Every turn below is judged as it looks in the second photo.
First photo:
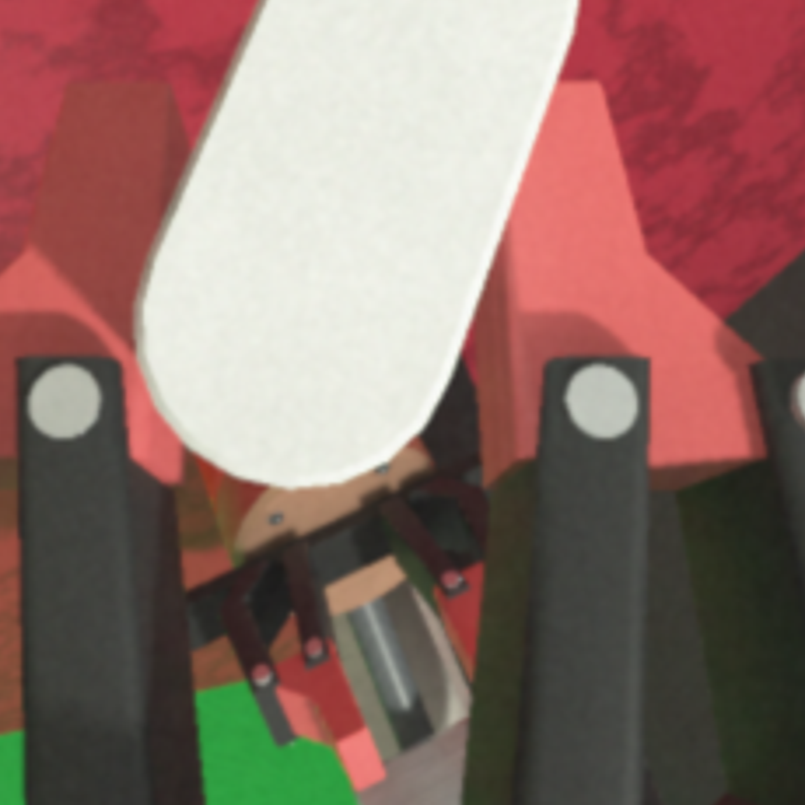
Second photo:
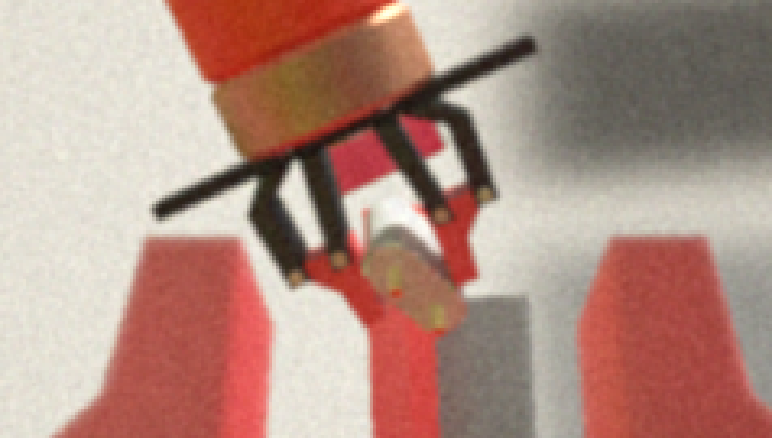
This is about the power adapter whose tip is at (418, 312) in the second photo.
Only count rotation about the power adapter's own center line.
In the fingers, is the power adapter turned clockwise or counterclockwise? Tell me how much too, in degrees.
21.6 deg counterclockwise
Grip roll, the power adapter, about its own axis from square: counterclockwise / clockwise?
Counterclockwise
